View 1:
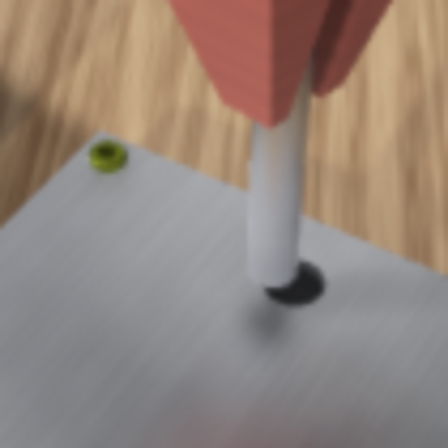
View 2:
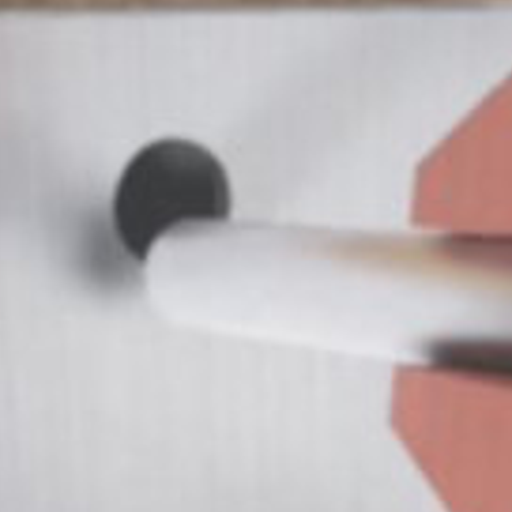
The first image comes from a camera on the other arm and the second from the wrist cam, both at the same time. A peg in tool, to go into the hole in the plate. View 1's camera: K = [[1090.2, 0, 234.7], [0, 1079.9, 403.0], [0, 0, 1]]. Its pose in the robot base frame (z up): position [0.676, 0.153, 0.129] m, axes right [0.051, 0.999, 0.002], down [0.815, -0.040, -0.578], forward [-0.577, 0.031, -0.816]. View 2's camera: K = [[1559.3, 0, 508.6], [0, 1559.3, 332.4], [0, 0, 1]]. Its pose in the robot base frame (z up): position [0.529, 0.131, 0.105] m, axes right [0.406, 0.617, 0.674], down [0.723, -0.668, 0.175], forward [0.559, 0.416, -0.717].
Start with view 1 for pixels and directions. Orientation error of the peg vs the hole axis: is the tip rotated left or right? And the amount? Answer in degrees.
Left, 1°
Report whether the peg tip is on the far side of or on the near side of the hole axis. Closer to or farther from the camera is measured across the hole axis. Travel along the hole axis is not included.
Near side
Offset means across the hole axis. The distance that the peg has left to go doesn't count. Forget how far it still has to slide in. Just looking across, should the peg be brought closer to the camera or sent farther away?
farther away
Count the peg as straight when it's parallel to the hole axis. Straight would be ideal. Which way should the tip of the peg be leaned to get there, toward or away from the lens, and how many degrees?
Away from the lens, 6°
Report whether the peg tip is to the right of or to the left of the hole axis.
Left
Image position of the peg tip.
(271, 270)
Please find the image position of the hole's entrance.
(294, 282)
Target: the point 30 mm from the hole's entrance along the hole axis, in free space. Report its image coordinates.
(305, 117)
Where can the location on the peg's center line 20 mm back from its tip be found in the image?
(279, 149)
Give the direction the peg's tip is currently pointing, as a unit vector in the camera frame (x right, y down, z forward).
[-0.02, 0.66, 0.75]
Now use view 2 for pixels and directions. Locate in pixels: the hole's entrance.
(174, 203)
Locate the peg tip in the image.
(194, 272)
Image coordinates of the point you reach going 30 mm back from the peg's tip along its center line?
(483, 303)
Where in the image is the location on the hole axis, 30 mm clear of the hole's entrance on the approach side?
(463, 268)
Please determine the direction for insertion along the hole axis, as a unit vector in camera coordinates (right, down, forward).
[-0.67, -0.18, 0.72]
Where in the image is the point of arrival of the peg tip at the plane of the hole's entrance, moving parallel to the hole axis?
(154, 261)
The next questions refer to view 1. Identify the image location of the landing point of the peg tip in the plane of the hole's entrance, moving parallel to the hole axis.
(270, 294)
